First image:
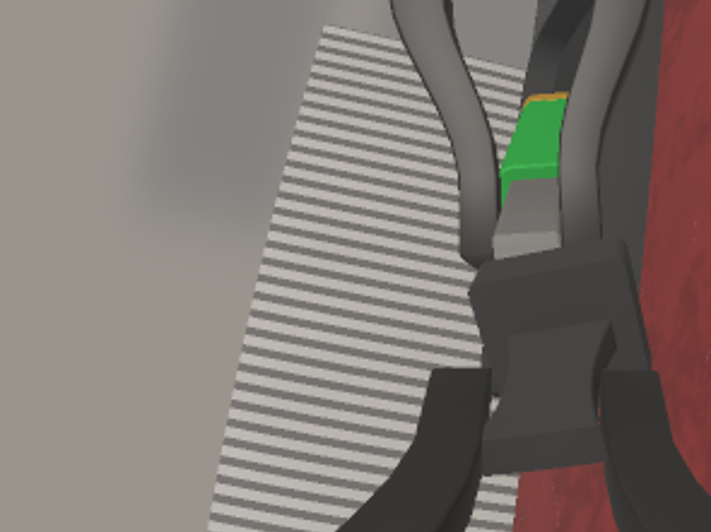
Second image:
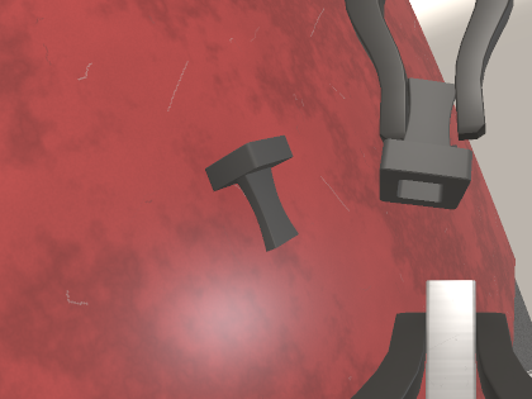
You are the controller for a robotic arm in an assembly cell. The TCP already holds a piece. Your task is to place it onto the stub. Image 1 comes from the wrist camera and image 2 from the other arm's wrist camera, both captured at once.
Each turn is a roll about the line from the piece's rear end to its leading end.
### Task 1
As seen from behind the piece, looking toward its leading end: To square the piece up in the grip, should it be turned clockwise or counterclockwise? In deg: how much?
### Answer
14.6 degrees clockwise

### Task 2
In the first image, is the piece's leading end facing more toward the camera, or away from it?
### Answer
Away

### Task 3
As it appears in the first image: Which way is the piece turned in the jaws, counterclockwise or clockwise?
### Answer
Counterclockwise

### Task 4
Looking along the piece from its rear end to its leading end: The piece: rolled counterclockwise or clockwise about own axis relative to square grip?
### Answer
Counterclockwise
